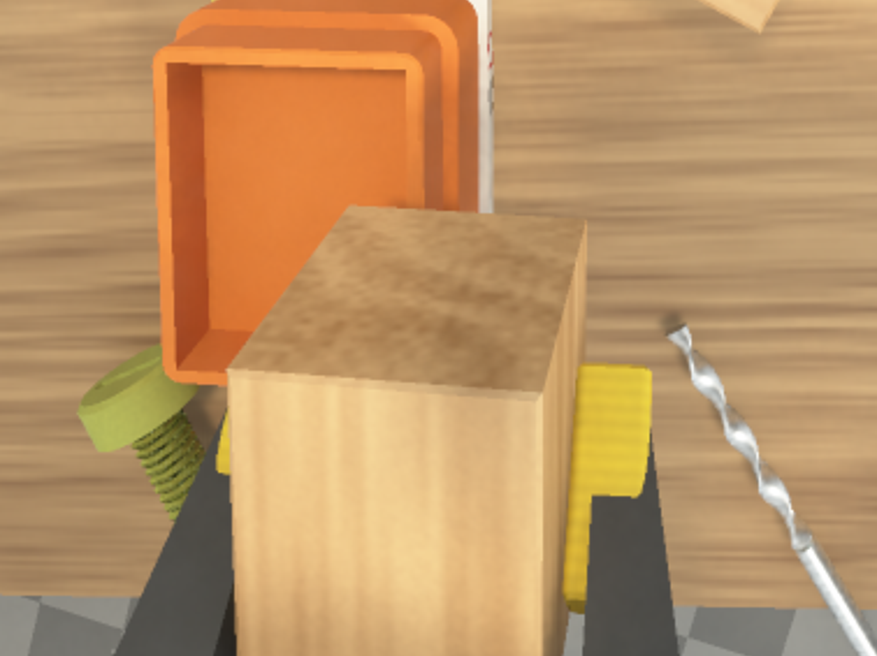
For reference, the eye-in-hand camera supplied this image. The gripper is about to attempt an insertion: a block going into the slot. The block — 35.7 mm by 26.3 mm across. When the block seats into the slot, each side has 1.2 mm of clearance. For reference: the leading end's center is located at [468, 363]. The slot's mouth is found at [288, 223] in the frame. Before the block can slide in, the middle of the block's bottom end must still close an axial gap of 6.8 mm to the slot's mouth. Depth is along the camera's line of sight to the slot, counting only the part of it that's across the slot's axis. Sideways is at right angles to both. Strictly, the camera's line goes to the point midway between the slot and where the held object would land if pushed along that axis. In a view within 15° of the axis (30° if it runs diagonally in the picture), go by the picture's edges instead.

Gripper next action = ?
Swing the block's tail end 2° nearer to the camera, pivoting on its leading end. Shift the block 26 mm to the left. Then push it straight in.
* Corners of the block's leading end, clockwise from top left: [354, 207], [582, 221], [580, 516], [360, 496]
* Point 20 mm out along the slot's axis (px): [216, 309]
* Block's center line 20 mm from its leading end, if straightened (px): [426, 482]
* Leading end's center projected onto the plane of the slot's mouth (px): [479, 330]
